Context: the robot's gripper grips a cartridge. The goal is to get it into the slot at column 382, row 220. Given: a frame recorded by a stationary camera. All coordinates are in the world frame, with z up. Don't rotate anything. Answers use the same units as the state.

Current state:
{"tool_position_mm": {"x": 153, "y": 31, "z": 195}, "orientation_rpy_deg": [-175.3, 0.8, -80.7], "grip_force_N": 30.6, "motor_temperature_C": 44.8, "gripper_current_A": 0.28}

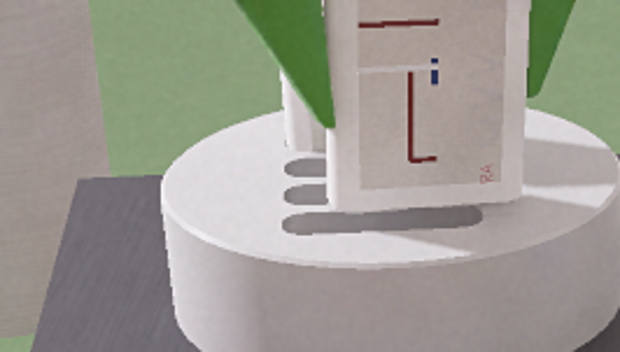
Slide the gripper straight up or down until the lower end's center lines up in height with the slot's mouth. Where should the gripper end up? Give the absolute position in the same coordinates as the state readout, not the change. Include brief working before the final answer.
Now at {"x": 153, "y": 31, "z": 195}
Move by {"x": 0, "y": 0, "z": -2}
x: 153 + 0 = 153
y: 31 + 0 = 31
z: 195 - 2 = 193
Answer: {"x": 153, "y": 31, "z": 193}
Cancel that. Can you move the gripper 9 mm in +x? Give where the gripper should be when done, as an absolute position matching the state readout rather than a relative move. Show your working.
Now at {"x": 153, "y": 31, "z": 195}
Move by {"x": 9, "y": 0, "z": 0}
x: 153 + 9 = 162
y: 31 + 0 = 31
z: 195 + 0 = 195
Answer: {"x": 162, "y": 31, "z": 195}
